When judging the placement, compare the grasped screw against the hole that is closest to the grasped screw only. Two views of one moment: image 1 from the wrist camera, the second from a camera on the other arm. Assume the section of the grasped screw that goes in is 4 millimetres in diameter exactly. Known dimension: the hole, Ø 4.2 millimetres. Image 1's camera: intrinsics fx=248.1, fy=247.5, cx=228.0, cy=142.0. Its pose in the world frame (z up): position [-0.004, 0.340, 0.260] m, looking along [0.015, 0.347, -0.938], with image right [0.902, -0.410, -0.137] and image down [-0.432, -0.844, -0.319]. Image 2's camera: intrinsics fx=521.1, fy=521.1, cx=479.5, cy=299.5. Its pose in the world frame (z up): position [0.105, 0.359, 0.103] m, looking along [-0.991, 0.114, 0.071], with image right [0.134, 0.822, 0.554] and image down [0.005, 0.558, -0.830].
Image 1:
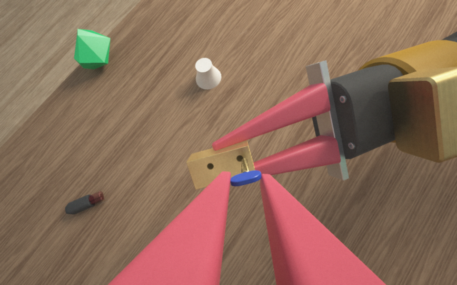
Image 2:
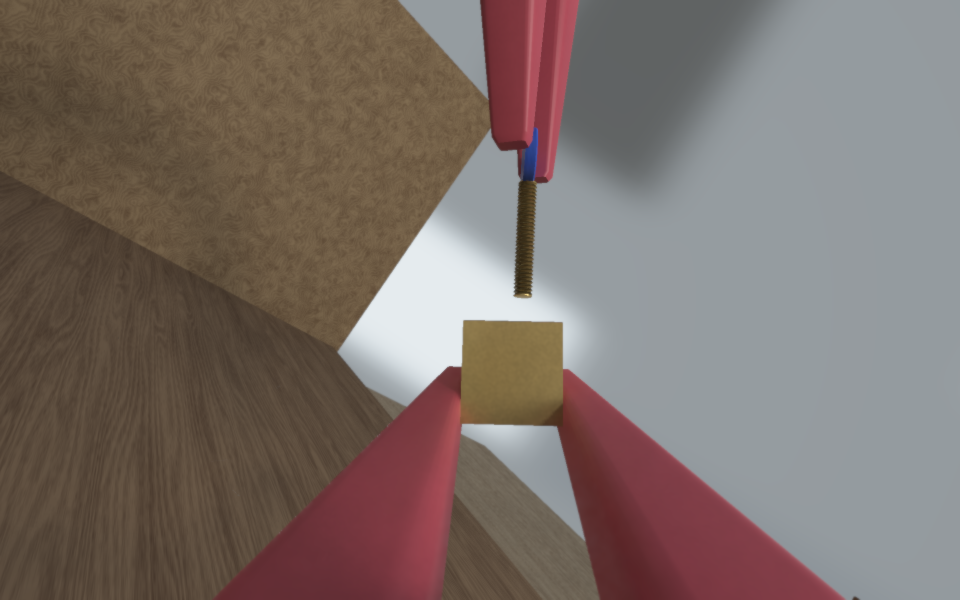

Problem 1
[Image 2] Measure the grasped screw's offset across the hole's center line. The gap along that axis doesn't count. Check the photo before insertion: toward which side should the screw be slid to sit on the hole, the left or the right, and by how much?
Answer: The right, 0.8 mm
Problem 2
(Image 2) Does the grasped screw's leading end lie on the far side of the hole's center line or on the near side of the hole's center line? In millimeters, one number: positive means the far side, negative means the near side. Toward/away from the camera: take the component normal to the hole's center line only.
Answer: -2.6
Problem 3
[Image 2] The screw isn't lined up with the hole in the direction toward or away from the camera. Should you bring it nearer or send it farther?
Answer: Farther
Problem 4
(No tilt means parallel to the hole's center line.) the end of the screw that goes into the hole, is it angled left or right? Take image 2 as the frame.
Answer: left
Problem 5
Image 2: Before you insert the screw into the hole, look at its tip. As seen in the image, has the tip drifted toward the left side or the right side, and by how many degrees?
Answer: The left side, 2 degrees
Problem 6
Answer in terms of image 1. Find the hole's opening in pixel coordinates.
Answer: (239, 158)
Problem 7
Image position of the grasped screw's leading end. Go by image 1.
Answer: (244, 161)
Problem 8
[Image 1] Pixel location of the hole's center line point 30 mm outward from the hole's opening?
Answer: (240, 175)
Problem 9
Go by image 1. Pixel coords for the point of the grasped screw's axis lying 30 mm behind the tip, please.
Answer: (245, 178)
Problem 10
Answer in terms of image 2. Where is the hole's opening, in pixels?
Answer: (526, 324)
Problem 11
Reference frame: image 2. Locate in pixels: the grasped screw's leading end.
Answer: (522, 296)
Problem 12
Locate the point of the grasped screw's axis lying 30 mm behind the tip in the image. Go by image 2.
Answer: (528, 156)
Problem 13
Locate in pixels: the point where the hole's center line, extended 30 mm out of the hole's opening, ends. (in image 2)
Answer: (527, 184)
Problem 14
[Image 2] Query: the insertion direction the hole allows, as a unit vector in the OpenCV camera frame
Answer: [-0.02, 0.99, -0.14]
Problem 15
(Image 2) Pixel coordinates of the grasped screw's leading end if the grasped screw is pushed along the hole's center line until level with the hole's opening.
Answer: (522, 323)
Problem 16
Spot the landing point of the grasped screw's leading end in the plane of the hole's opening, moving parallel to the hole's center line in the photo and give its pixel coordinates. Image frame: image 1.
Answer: (244, 158)
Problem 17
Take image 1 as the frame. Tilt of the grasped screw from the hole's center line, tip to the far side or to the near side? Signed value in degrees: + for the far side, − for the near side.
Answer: +2
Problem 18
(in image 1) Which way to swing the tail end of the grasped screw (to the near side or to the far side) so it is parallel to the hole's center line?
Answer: far side
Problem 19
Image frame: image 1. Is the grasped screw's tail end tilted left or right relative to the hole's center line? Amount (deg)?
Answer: left, 1°
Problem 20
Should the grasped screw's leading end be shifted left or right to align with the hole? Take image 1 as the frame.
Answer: left
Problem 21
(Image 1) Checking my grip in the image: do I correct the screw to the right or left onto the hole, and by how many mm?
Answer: Left, 2.7 mm
